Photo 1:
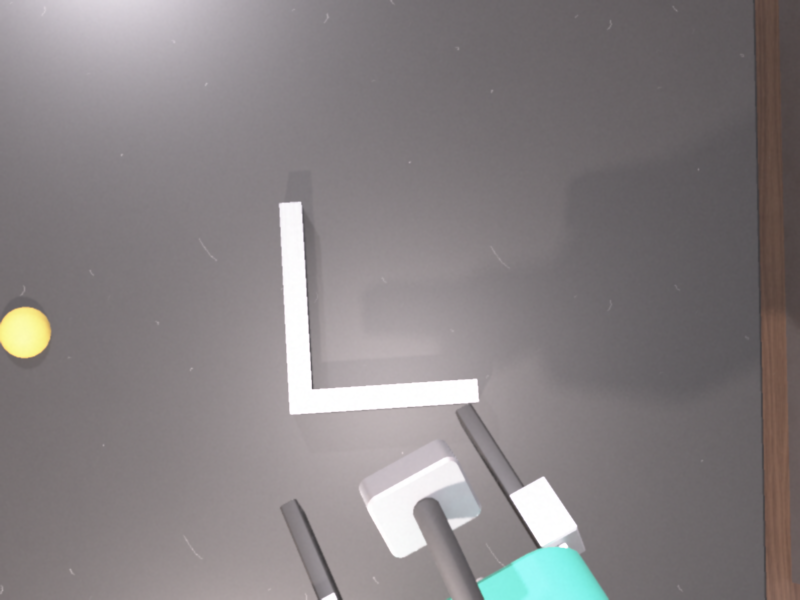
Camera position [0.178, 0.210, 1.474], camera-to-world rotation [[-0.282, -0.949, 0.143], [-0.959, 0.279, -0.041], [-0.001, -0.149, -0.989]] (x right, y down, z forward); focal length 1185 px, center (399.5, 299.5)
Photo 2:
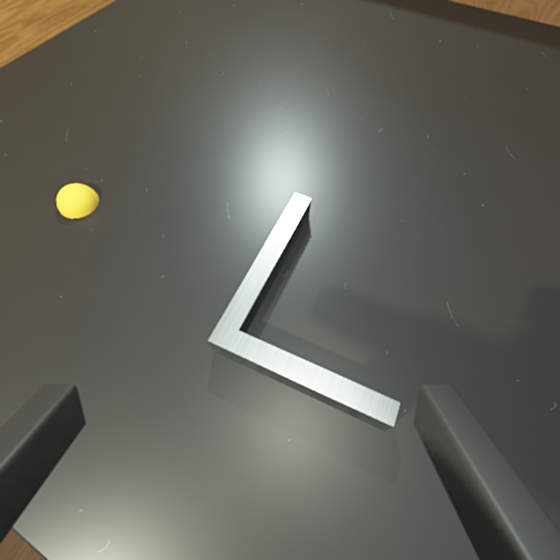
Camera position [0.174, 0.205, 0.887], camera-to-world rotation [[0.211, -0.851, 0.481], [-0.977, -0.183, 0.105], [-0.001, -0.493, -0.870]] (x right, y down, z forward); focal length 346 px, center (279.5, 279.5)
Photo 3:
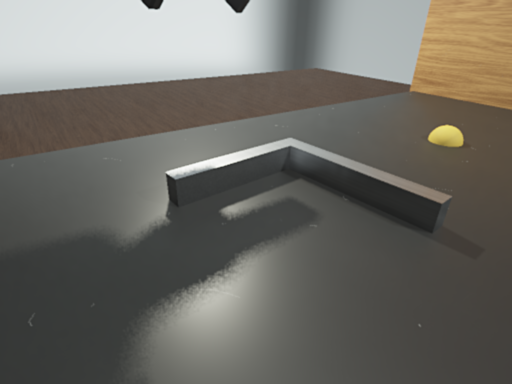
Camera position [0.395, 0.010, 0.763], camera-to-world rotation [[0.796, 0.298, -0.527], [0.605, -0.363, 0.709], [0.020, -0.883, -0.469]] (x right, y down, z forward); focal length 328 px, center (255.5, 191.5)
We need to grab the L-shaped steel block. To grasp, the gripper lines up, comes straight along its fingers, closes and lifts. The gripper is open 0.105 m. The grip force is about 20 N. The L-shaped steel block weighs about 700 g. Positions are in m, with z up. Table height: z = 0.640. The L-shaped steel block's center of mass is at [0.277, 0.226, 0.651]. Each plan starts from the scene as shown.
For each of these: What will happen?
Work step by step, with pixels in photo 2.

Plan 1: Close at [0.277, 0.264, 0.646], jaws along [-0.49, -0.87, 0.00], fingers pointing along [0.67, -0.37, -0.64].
Open fingertips: [189, 268] and [286, 350]
Their height above the table: 0.006 m
Way in: a finger hits the L-shaped steel block at [267, 367].
Answer: A finger hits the L-shaped steel block on the way in.

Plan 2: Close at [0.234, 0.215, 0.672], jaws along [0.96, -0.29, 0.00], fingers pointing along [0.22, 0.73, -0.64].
Open fingertips: [242, 444] and [322, 297]
Their height above the table: 0.032 m
Way in: clear.
Between the pads: nothing. They close 0.004 m to the side of it.
Answer: The fingers miss it, and close on air.
